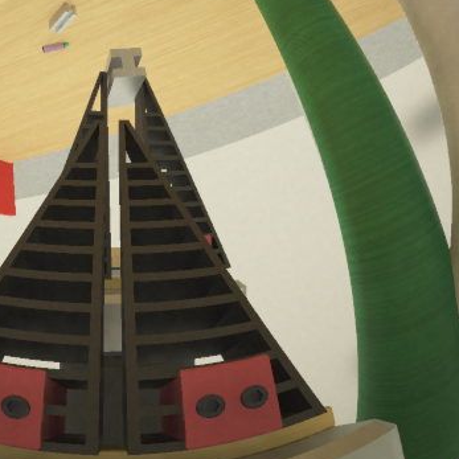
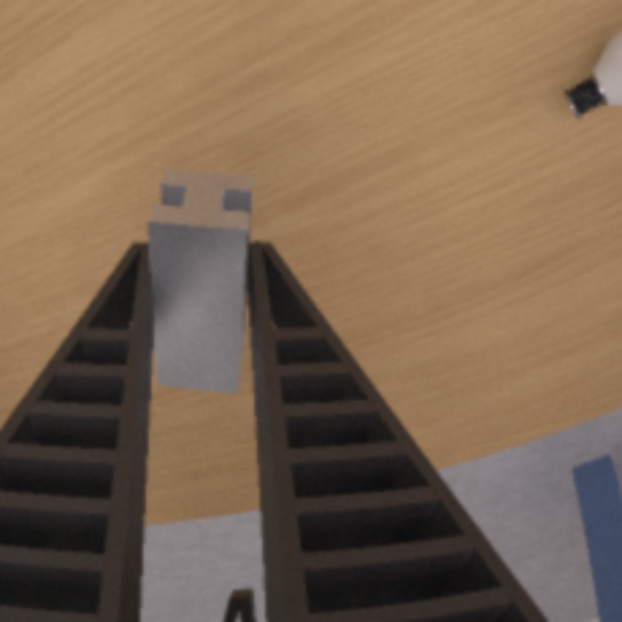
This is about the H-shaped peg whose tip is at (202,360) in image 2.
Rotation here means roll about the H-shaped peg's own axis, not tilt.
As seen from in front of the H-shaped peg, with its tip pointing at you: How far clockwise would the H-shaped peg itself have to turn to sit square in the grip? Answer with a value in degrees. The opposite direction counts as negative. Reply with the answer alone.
7.9
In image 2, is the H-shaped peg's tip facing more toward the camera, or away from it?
Away
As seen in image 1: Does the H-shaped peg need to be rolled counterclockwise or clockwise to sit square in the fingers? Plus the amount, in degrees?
7.9° clockwise
